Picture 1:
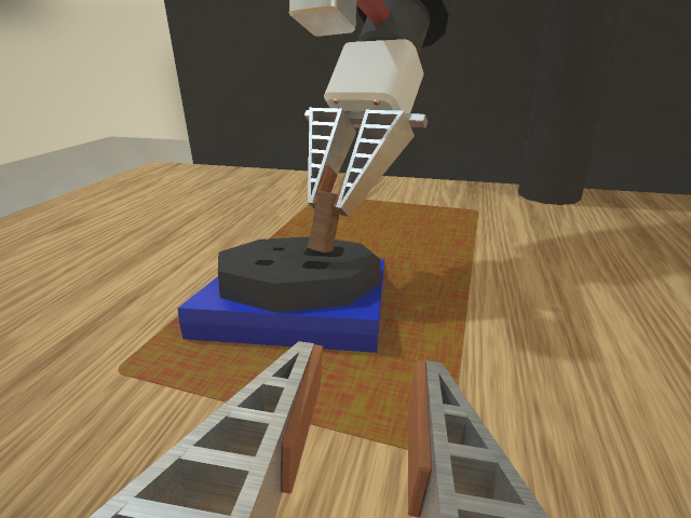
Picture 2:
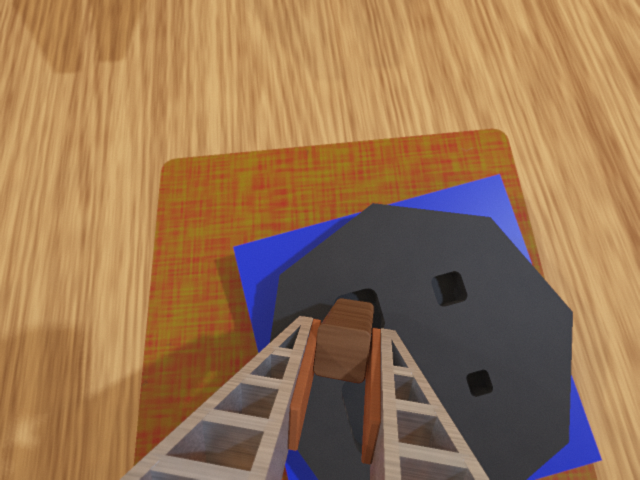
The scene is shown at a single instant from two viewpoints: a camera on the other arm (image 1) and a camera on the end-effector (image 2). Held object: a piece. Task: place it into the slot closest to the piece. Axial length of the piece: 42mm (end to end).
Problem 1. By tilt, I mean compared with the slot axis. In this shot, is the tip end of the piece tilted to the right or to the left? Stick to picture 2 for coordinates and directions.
It's tilted to the right.
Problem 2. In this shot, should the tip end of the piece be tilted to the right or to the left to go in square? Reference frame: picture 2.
It should be tilted to the left.
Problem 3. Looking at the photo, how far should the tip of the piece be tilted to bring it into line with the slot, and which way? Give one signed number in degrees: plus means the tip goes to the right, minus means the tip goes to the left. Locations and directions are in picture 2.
-7°
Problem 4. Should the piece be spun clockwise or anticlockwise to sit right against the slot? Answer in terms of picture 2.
anticlockwise
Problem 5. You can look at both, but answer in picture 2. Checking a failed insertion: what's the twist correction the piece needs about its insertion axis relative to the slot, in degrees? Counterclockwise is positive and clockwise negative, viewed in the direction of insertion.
23°
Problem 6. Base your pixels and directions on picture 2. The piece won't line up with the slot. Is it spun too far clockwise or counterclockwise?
It's spun 23° too far clockwise.
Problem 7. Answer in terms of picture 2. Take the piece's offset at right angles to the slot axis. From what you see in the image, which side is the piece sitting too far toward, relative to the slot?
The left
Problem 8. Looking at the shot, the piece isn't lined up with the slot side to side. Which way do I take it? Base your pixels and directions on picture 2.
Right
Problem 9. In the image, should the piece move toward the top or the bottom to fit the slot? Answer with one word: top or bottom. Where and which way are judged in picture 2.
top
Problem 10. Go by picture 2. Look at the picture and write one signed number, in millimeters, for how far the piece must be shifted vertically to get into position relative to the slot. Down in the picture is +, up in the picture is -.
-1.4 mm
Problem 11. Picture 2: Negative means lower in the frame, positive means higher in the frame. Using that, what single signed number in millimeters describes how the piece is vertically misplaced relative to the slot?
-1.4 mm
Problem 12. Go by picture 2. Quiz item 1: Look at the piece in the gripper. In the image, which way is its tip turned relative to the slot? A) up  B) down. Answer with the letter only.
A
